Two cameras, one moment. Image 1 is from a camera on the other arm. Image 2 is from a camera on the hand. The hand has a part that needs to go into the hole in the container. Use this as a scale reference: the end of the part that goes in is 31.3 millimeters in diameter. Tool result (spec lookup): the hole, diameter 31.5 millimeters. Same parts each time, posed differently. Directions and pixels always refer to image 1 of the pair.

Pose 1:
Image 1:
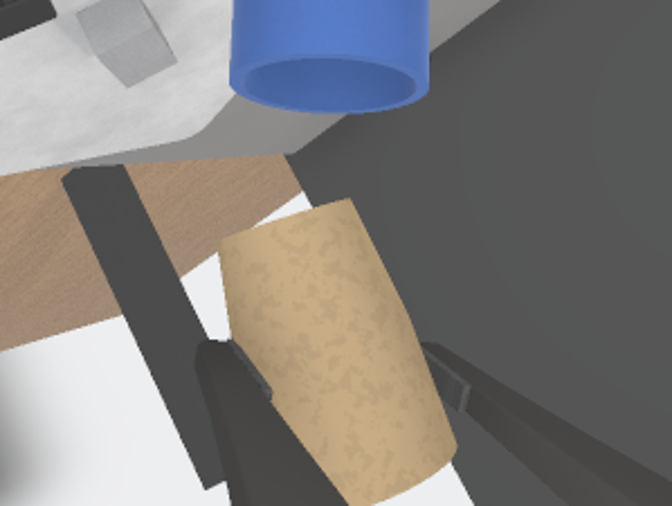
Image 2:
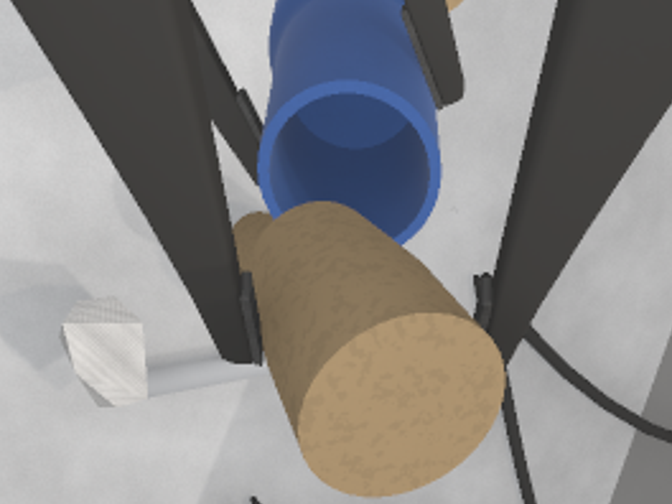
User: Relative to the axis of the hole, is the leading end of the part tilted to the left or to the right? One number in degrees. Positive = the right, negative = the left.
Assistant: -20
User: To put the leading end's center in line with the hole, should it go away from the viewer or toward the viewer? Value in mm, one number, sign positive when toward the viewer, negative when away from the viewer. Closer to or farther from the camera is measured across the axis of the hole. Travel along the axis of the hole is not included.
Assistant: 2.2
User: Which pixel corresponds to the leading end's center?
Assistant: [284, 220]
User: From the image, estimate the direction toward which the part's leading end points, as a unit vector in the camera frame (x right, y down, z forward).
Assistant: [-0.31, -0.95, 0.09]

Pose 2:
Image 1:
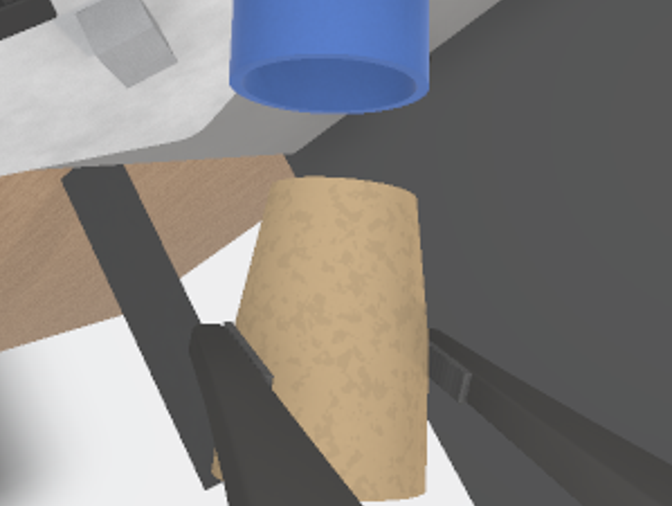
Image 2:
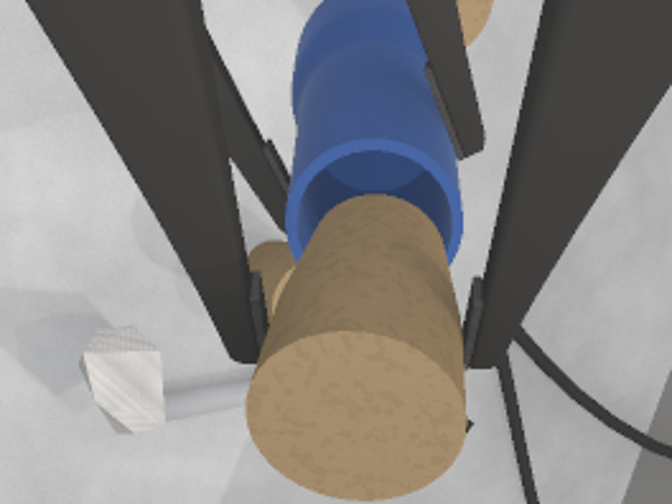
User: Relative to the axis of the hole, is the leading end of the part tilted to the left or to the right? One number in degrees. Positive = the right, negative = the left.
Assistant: 4
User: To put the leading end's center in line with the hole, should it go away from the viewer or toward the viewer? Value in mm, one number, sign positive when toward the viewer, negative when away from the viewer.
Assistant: -4.5
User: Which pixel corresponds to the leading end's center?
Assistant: [343, 193]
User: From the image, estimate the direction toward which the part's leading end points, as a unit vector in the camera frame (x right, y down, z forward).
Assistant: [0.08, -0.97, 0.24]

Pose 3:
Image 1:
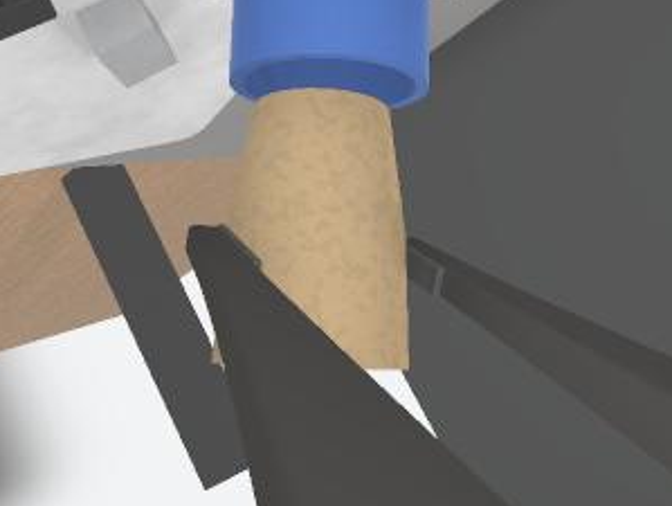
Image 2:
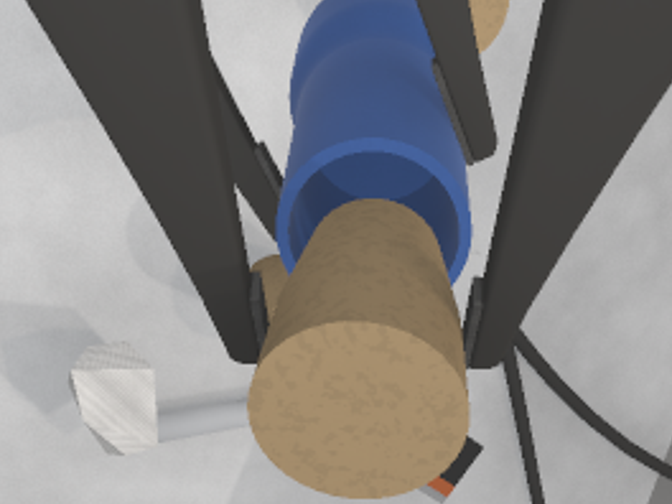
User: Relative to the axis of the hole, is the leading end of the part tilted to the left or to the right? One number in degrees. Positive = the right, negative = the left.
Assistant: 1
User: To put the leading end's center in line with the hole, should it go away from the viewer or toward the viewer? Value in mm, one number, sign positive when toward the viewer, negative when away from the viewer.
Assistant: 3.0
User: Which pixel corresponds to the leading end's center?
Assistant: [322, 110]
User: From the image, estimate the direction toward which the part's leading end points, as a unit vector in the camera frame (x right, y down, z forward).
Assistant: [0.04, -0.97, 0.24]
